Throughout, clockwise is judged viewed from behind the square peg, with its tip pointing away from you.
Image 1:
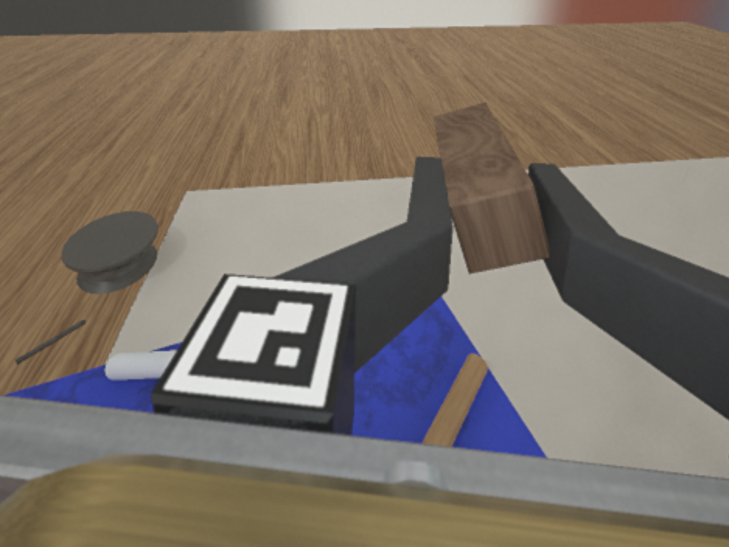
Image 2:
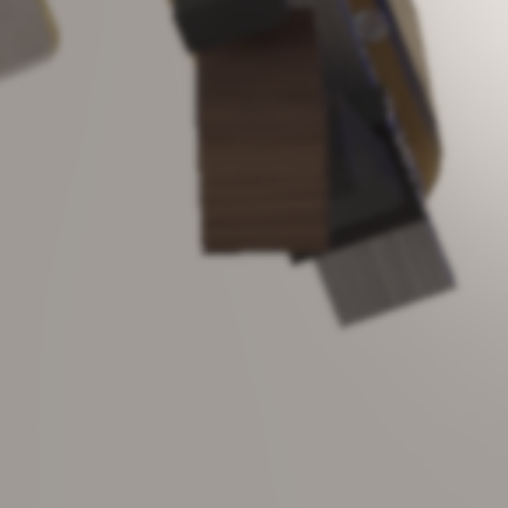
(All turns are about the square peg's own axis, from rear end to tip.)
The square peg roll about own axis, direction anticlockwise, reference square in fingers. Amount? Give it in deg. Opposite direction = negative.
18.9
